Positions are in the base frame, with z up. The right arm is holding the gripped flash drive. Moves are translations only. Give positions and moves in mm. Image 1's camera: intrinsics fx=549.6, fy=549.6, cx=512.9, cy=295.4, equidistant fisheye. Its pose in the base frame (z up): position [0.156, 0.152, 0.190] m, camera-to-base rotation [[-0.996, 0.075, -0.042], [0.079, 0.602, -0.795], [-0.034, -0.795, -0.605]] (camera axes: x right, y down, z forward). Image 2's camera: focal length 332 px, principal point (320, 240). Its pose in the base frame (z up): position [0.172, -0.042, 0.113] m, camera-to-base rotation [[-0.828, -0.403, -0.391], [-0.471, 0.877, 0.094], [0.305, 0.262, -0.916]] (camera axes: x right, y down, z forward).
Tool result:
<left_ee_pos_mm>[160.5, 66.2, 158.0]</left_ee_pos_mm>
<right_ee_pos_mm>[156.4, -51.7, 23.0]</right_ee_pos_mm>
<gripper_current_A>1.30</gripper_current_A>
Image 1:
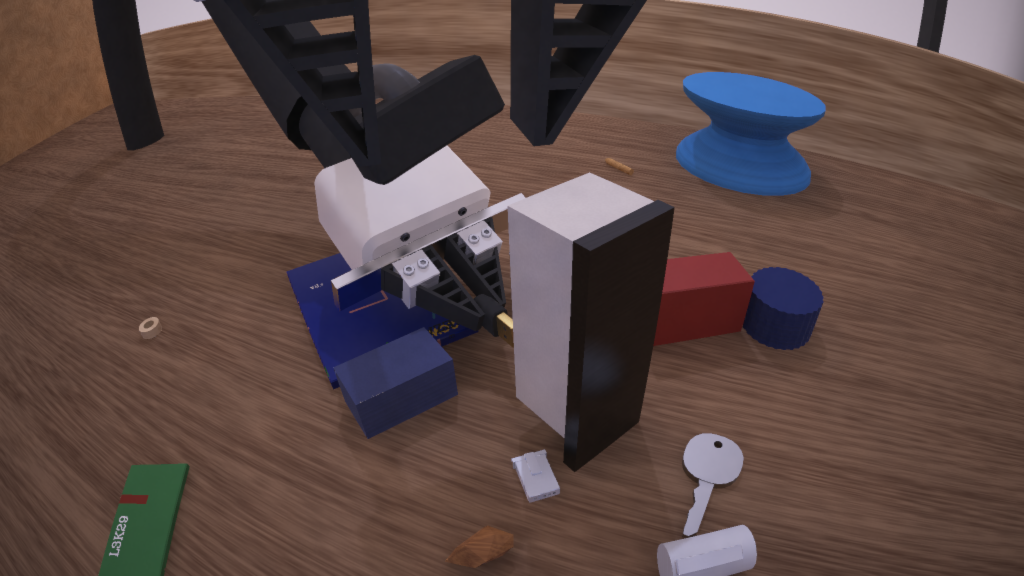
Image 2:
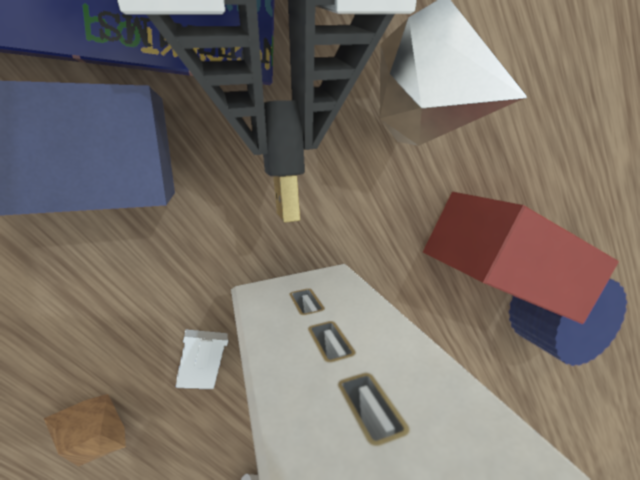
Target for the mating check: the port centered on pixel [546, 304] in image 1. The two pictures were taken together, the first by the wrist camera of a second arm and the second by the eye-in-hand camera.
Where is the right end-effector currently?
[156.4, -51.7, 23.0]

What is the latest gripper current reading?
1.30 A

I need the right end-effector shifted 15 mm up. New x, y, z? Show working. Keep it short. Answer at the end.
Now at [156.4, -51.7, 23.0]
Move by [0.0, 0.0, 15.0]
x: 156.4 + 0.0 = 156.4
y: -51.7 + 0.0 = -51.7
z: 23.0 + 15.0 = 38.0
=> [156.4, -51.7, 38.0]

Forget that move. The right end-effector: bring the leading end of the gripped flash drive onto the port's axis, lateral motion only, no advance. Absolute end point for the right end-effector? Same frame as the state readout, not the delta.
[156.4, -51.7, 53.7]
